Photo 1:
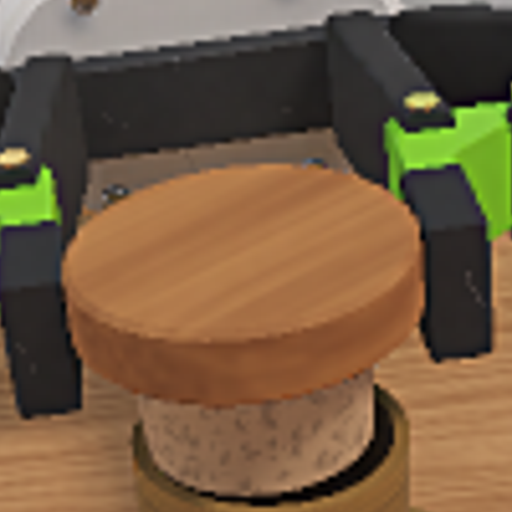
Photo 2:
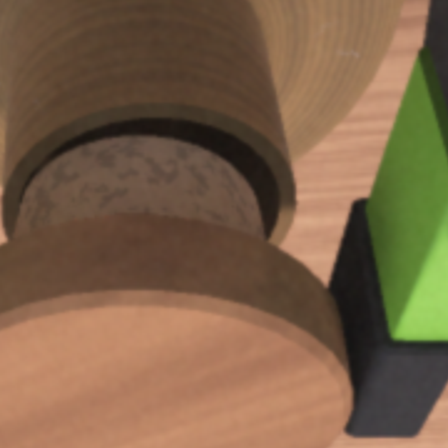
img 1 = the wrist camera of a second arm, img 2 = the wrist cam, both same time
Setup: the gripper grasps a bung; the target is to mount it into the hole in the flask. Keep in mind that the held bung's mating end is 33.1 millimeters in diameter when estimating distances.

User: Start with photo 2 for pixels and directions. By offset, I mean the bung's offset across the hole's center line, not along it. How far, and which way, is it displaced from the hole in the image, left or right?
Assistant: 1.3 mm left

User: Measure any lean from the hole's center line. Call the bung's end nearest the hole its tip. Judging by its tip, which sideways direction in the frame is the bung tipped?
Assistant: Right

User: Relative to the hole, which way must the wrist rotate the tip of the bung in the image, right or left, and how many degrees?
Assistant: Left, 3 degrees
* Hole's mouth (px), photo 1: (270, 433)
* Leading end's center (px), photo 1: (260, 429)
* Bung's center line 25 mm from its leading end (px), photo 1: (241, 268)
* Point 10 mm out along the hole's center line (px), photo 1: (267, 371)
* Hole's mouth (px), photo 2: (149, 219)
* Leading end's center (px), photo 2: (139, 227)
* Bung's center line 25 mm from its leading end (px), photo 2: (137, 395)
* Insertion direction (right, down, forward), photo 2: [-0.05, -0.83, 0.56]
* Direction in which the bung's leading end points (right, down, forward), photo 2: [0.01, -0.83, 0.56]
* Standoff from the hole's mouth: 1.0 mm
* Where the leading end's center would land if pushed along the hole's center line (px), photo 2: (139, 221)
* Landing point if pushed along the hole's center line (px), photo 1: (260, 435)

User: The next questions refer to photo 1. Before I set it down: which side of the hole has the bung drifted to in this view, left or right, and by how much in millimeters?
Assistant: Left, 1.3 millimeters

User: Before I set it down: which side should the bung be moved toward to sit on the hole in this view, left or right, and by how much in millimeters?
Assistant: Right, 1.3 millimeters
